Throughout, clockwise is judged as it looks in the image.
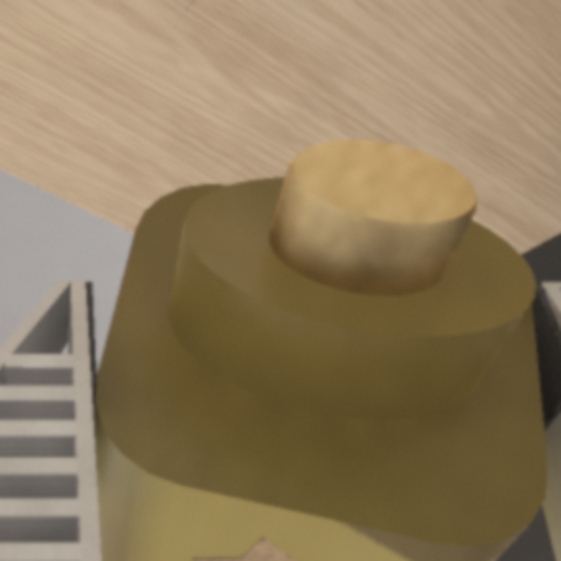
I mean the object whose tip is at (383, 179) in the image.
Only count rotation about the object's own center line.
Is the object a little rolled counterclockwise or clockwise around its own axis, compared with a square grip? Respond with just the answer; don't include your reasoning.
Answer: Clockwise
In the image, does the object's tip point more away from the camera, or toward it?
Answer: Toward
